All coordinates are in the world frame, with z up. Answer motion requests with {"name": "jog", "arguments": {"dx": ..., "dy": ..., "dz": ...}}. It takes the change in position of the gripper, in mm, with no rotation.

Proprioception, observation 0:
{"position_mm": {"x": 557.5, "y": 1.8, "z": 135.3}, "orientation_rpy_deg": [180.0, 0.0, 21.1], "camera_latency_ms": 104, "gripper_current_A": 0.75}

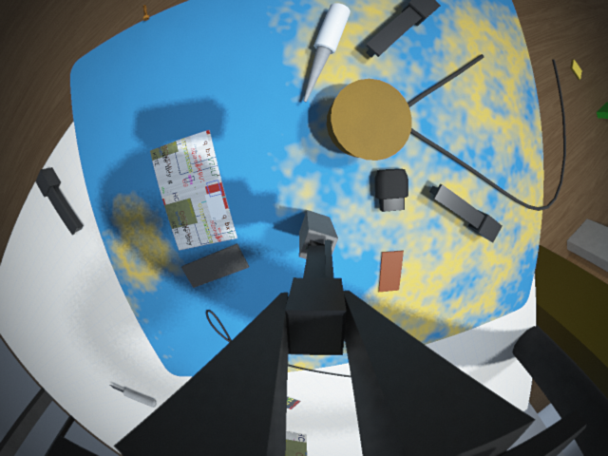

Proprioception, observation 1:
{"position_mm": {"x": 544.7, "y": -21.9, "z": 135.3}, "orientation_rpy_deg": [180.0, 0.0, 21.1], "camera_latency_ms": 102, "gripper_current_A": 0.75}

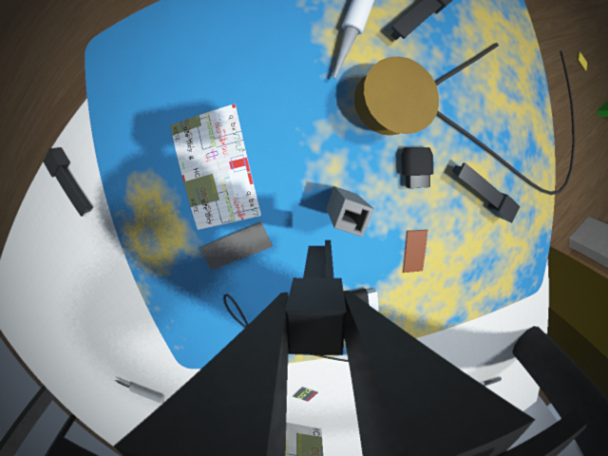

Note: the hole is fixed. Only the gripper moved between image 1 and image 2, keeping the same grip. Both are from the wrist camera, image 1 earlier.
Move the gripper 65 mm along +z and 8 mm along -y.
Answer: {"name": "jog", "arguments": {"dx": 0.0, "dy": -8.0, "dz": 65.0}}
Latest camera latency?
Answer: 102 ms
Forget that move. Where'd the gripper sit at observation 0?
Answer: {"x": 557.5, "y": 1.8, "z": 135.3}
